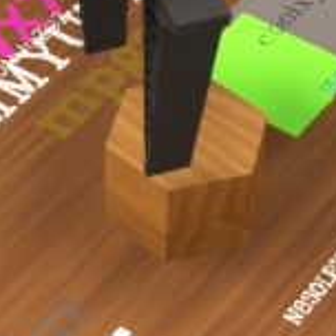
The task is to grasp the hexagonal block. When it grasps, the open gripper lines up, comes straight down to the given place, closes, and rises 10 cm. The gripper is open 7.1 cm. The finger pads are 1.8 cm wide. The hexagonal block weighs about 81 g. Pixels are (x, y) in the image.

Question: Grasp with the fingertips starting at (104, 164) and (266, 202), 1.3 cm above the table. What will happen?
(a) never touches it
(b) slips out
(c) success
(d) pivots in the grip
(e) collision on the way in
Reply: c
